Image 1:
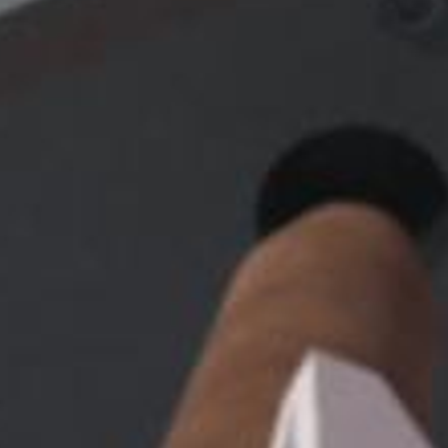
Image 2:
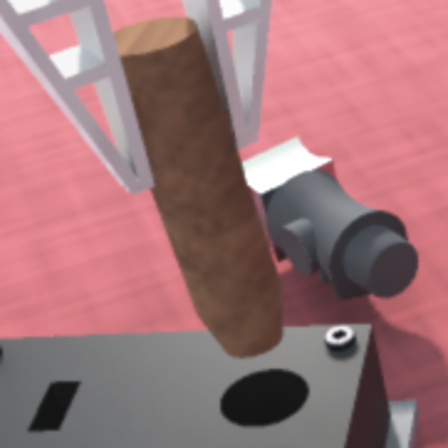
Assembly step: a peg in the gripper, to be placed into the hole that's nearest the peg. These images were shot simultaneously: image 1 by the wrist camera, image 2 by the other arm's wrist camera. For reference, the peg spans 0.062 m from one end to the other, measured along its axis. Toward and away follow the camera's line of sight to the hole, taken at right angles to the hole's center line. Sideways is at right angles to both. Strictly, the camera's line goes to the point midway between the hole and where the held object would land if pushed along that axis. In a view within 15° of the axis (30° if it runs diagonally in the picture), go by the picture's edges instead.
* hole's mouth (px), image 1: (356, 218)
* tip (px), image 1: (349, 269)
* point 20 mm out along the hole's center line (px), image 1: (355, 335)
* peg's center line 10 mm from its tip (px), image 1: (332, 325)
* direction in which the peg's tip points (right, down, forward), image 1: [0.12, -0.22, 0.97]
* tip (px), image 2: (253, 341)
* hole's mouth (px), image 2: (264, 397)
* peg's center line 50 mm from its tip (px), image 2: (170, 99)
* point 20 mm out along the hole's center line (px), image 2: (241, 317)
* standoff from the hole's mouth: 1.27 cm
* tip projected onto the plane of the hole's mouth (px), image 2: (268, 391)
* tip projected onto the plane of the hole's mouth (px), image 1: (350, 199)
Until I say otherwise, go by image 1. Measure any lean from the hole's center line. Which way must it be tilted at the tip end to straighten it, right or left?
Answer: left
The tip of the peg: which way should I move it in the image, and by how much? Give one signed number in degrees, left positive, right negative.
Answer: 7°
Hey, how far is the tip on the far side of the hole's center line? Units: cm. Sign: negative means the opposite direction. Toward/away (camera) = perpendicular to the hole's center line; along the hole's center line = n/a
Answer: -0.18
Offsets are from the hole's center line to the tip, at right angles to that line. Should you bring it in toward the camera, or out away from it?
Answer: Out away from it
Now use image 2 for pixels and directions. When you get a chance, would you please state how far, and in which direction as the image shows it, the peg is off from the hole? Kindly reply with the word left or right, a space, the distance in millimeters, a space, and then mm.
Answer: right 0.9 mm
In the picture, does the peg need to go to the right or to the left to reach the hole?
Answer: It needs to go to the left.
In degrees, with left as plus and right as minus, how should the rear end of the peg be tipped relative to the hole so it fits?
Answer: -3°
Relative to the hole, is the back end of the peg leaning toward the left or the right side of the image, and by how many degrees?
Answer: Toward the left side, 3 degrees
